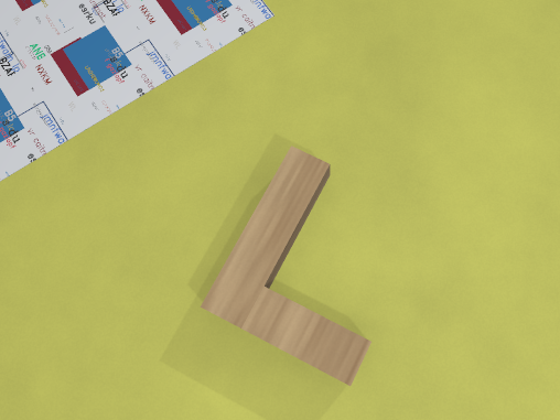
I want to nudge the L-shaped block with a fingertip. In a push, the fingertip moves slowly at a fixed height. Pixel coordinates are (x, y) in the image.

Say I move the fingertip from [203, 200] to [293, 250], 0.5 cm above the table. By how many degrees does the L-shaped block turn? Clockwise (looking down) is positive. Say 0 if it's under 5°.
14
